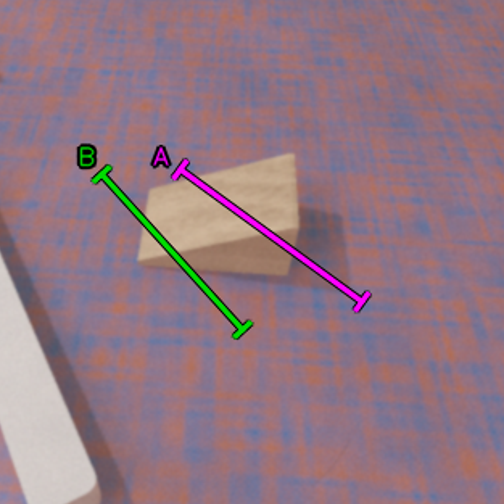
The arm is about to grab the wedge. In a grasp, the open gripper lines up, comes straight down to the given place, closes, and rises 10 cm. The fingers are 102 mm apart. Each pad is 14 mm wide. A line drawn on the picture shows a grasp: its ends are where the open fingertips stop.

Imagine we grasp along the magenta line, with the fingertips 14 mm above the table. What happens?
It slips out of the fingers as they lift.
